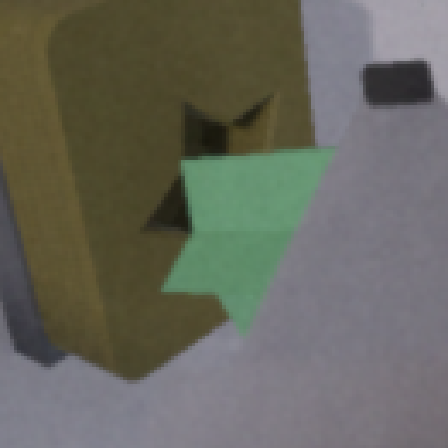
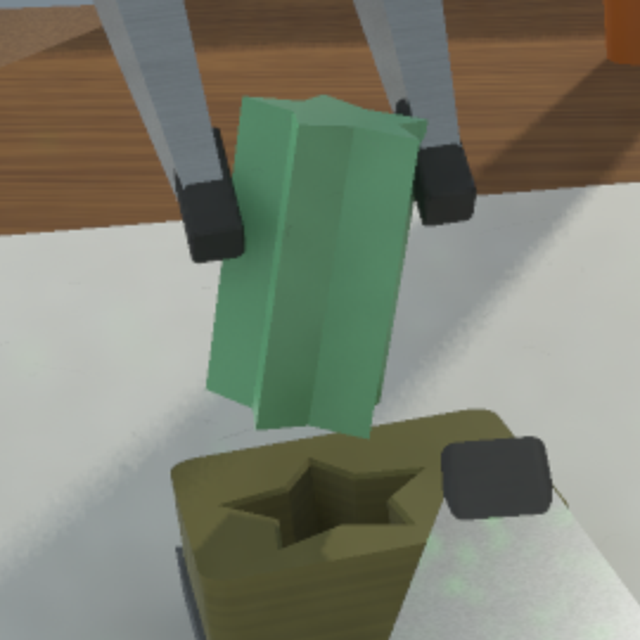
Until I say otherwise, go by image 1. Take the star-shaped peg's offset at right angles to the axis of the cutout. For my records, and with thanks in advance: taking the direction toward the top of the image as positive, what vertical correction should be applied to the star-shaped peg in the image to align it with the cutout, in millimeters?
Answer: +7.9 mm
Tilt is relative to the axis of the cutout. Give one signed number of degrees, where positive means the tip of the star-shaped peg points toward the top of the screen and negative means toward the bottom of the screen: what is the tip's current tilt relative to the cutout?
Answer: -13
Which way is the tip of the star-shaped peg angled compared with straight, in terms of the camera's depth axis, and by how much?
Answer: Away from the camera, 9°
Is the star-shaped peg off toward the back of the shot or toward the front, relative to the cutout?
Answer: Toward the front
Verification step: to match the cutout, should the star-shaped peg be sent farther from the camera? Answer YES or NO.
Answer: YES
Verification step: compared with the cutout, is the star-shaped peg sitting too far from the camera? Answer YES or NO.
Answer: NO
